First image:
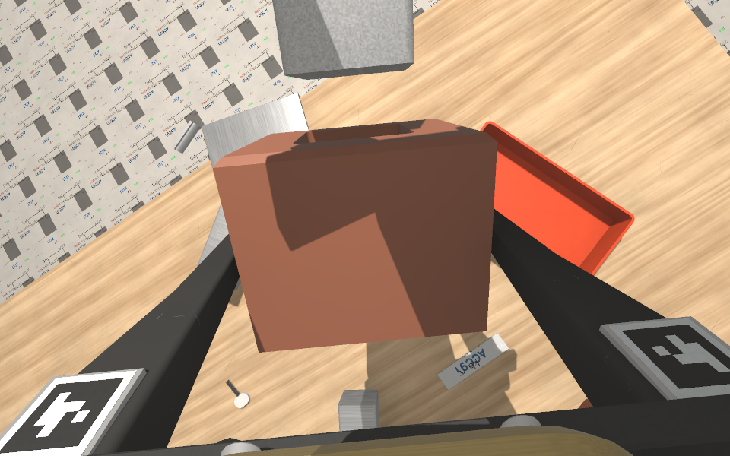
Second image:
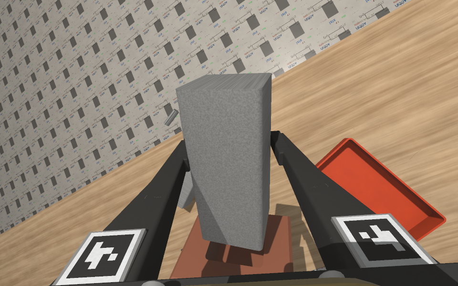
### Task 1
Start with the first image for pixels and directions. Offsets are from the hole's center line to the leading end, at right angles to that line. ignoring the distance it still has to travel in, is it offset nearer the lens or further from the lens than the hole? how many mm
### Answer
nearer the lens, 1.9 mm

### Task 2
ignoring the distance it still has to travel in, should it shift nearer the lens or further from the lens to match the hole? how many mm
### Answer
further from the lens, 1.9 mm

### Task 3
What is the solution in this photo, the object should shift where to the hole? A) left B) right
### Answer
A

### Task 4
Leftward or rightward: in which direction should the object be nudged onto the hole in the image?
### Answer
Leftward
